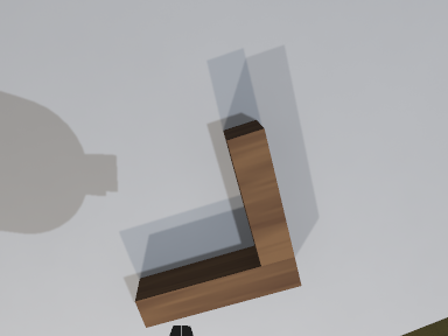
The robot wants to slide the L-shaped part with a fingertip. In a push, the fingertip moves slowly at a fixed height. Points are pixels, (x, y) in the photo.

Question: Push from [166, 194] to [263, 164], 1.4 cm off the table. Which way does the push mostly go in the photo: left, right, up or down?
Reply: right

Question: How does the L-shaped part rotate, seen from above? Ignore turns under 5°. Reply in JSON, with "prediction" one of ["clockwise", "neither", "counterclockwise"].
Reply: {"prediction": "clockwise"}
